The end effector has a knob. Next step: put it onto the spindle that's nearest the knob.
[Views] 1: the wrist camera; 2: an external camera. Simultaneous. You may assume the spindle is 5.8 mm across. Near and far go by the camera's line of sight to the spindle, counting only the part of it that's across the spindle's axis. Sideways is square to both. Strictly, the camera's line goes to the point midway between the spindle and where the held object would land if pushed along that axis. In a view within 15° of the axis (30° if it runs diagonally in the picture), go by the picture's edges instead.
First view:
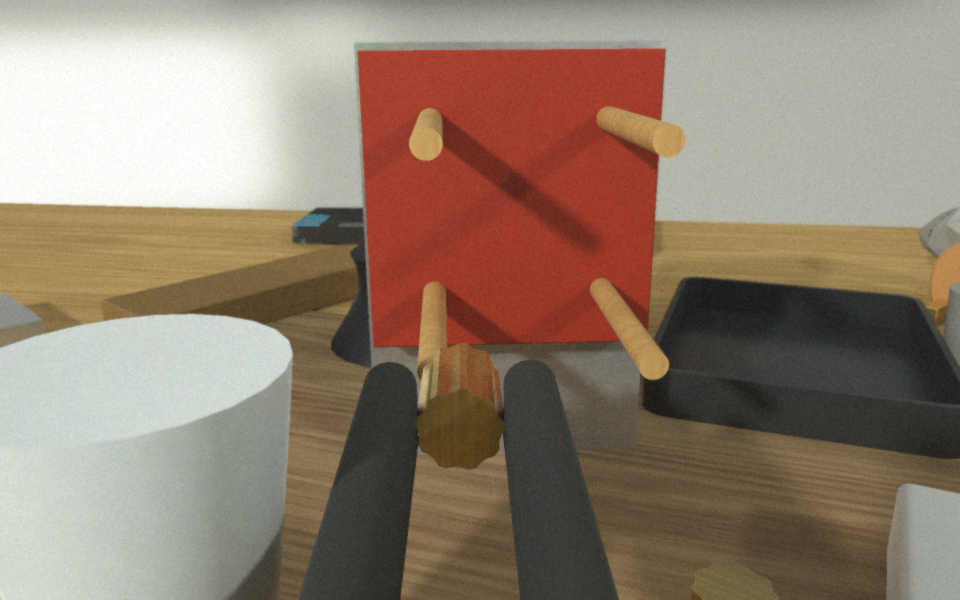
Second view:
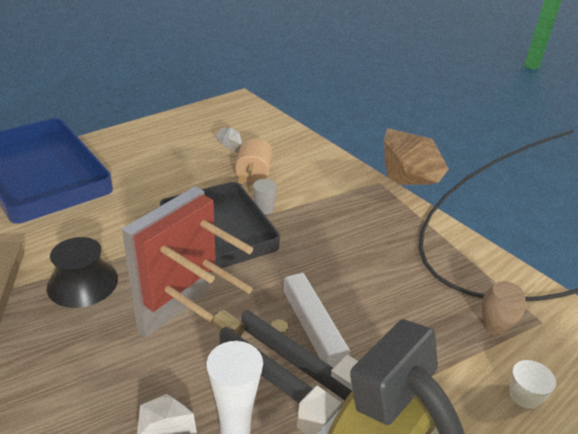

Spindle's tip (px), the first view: [432, 371]
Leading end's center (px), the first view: [460, 378]
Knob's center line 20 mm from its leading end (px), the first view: [460, 427]
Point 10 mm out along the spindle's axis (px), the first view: [431, 393]
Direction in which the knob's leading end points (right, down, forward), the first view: [-0.02, -0.30, 0.95]
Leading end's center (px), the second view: [219, 317]
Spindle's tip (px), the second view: [213, 320]
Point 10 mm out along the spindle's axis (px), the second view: [222, 326]
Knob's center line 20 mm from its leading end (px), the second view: [237, 331]
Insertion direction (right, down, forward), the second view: [-0.78, -0.41, 0.47]
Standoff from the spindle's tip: 1.1 mm
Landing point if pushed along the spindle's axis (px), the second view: [218, 317]
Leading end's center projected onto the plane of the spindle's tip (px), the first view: [460, 376]

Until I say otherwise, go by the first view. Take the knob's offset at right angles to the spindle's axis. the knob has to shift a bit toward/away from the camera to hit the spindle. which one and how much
toward, 1.1 mm

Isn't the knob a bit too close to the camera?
No

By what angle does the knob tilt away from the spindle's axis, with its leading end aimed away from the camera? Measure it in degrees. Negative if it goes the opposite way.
0

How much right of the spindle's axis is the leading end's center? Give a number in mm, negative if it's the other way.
5.3

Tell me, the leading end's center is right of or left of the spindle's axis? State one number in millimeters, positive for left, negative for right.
-5.3

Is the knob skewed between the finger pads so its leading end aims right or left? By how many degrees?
0°

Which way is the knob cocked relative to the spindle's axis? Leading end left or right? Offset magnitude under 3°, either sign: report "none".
none
